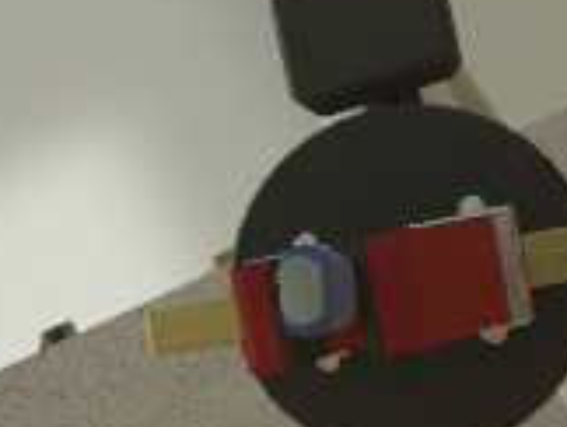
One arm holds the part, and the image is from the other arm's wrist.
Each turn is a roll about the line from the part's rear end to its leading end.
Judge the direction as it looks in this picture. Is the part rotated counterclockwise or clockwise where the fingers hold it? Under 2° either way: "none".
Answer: Clockwise
